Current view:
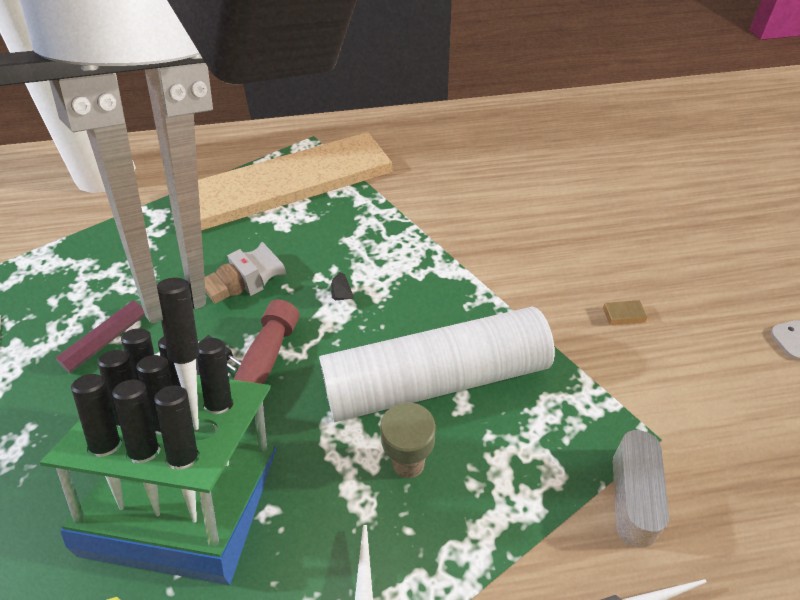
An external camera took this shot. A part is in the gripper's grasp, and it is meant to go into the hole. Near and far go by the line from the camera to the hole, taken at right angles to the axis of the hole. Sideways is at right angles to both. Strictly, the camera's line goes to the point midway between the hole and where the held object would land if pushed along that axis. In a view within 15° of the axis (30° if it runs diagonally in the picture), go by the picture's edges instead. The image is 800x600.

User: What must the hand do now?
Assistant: Move the part 2.2 mm right. Then slide it straight in.
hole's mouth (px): (201, 429)
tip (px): (196, 428)
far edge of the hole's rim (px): (199, 419)
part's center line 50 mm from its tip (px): (181, 342)
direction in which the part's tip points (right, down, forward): [-0.03, 0.87, 0.50]
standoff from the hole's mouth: 2.0 mm
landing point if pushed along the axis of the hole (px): (197, 431)
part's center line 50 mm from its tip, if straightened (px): (182, 342)
